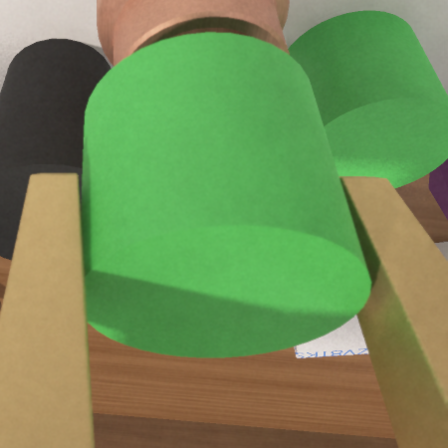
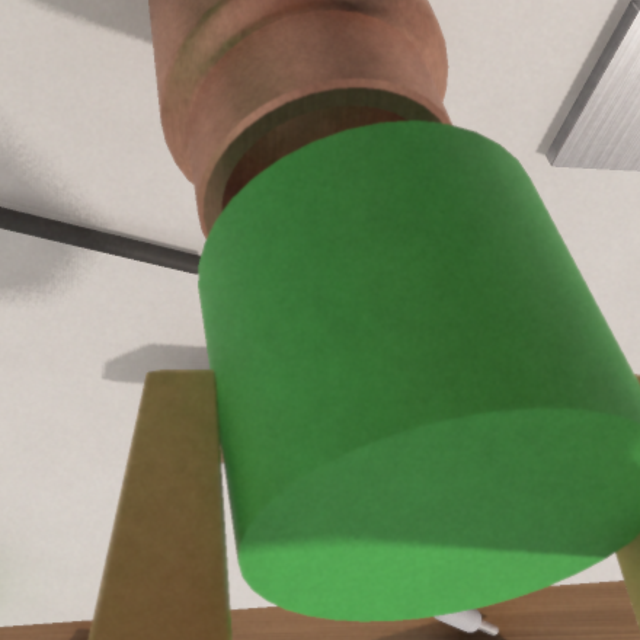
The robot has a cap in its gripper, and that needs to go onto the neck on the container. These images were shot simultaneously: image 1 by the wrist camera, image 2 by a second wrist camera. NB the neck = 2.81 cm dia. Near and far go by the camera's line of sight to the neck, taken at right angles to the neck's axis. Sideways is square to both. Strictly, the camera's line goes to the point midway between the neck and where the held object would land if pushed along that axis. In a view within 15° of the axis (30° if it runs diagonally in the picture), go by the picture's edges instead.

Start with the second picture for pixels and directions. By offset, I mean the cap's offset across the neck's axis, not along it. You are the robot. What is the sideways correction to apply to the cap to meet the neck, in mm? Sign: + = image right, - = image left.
-1.6 mm
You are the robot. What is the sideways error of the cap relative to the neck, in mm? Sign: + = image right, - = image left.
+1.6 mm
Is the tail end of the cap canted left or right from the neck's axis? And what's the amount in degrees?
0.8 degrees right
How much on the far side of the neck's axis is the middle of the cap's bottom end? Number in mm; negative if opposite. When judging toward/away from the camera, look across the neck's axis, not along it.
1.4
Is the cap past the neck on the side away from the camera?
Yes
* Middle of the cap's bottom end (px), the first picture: (194, 122)
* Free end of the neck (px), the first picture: (200, 86)
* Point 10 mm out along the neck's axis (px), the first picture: (207, 130)
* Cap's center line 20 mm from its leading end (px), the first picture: (207, 230)
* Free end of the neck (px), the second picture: (329, 200)
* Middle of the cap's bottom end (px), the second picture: (364, 263)
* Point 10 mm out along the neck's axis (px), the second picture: (347, 266)
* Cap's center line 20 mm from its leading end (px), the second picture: (415, 425)
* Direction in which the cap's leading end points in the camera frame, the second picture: [-0.09, -0.79, 0.60]
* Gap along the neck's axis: 9.0 mm
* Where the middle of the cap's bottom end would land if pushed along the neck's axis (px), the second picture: (347, 204)
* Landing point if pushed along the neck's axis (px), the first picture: (189, 82)
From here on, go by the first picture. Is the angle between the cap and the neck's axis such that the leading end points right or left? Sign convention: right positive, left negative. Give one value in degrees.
0.9
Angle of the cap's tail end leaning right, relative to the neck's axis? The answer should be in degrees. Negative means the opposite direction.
-0.9
